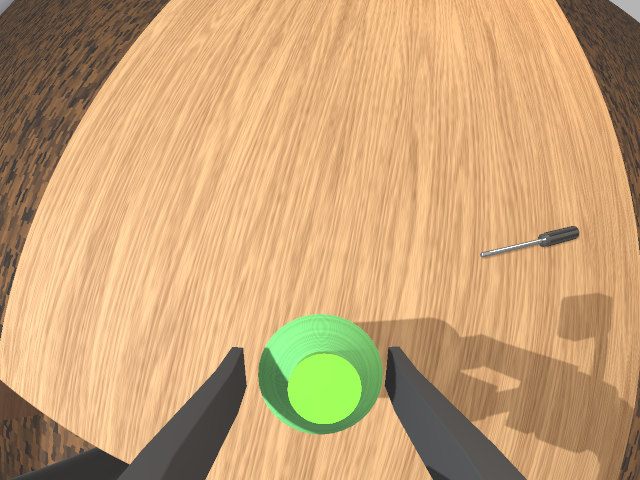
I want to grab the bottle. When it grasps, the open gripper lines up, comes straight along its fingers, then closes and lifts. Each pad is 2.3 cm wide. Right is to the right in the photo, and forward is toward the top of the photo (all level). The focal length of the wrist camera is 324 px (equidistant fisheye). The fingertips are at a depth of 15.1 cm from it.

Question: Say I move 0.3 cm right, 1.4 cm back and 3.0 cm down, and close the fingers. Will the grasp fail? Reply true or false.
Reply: false

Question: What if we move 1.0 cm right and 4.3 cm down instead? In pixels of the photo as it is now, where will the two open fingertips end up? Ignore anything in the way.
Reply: (274, 362) and (386, 360)

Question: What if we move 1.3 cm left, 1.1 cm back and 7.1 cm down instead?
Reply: (246, 373) and (346, 374)

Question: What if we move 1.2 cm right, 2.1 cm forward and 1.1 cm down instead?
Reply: (272, 329) and (403, 327)

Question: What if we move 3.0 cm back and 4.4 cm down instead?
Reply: (258, 406) and (370, 406)

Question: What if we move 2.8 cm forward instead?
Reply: (246, 313) and (385, 312)

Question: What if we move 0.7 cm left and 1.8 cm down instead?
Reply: (238, 364) and (366, 365)

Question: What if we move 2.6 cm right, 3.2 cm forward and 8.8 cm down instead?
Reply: (302, 317) and (392, 316)

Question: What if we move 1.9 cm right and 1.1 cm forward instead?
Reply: (282, 347) and (421, 343)
